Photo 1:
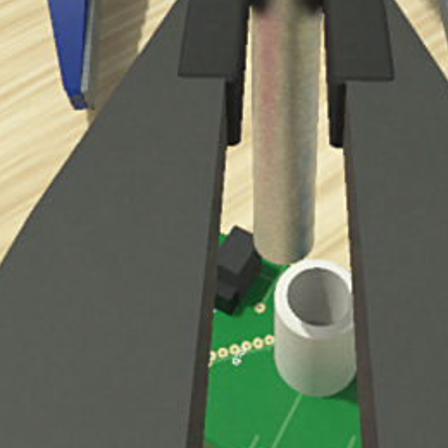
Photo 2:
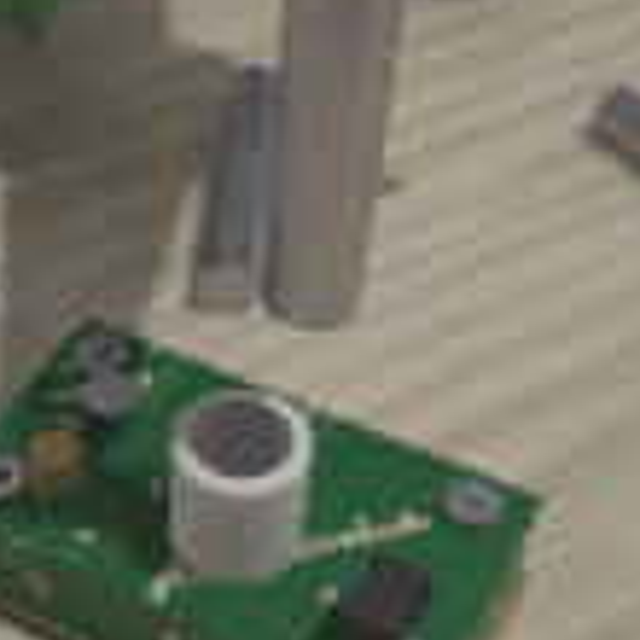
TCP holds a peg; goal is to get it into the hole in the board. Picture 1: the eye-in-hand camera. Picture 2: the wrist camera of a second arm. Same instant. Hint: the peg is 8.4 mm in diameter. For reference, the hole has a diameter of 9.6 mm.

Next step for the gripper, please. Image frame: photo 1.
Shift the peg 5.1 mm to the right and 2.7 mm further from the camera. Then push it straight in.
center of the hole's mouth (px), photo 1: (318, 295)
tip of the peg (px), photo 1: (284, 238)
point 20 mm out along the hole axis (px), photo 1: (322, 202)
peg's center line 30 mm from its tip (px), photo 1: (285, 71)
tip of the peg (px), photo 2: (311, 296)
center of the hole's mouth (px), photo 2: (241, 438)
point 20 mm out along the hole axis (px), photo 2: (251, 278)
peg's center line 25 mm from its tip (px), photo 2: (339, 37)
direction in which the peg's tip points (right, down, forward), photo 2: [0.06, 0.60, 0.80]
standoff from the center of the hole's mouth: 15.7 mm
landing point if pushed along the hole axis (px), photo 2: (297, 418)
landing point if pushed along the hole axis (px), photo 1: (283, 310)
